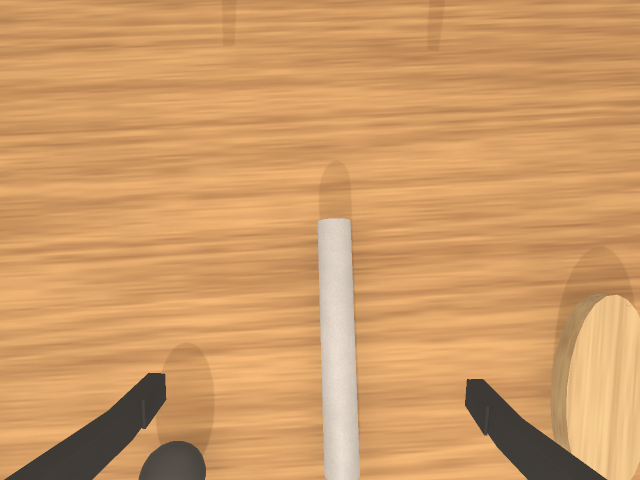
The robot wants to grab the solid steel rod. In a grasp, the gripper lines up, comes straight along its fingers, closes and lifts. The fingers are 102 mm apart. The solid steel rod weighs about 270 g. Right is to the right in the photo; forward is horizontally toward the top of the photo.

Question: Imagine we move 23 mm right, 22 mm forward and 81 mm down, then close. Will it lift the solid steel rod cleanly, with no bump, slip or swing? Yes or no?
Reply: Yes

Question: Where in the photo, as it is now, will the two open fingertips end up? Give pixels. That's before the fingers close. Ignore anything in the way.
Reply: (265, 308) and (450, 311)

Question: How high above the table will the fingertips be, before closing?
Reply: 5 mm

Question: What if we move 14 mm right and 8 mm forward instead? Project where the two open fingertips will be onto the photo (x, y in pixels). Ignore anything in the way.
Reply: (206, 360) and (503, 366)

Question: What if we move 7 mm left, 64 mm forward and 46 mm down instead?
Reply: (194, 222) and (408, 226)

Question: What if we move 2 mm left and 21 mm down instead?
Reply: (181, 372) and (439, 377)

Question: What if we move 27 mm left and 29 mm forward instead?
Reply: (91, 300) and (384, 306)

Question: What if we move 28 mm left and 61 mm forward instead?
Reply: (95, 211) and (380, 216)

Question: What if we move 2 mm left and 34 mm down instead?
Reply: (193, 365) and (431, 370)

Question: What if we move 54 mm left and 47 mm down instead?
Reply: (86, 360) and (308, 364)

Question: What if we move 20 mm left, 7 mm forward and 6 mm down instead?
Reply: (118, 361) and (403, 366)
